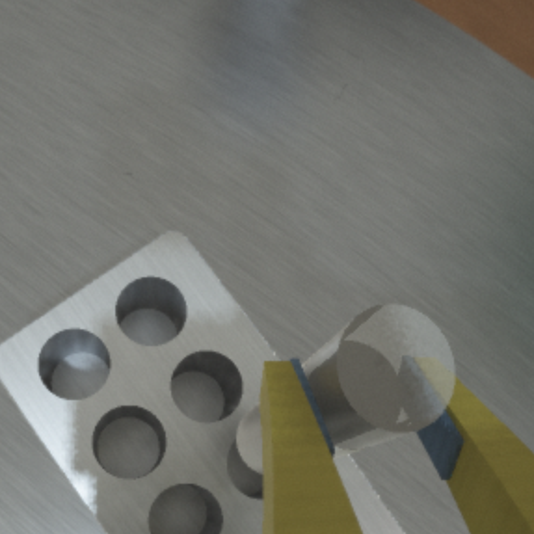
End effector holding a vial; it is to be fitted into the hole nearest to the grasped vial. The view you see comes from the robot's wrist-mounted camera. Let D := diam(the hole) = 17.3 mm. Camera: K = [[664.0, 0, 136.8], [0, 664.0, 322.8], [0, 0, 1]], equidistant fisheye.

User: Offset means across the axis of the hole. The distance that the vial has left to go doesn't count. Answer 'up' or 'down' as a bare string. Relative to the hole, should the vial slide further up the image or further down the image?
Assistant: down

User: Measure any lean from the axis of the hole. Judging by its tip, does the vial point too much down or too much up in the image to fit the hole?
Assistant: down

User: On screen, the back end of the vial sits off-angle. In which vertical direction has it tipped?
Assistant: Up
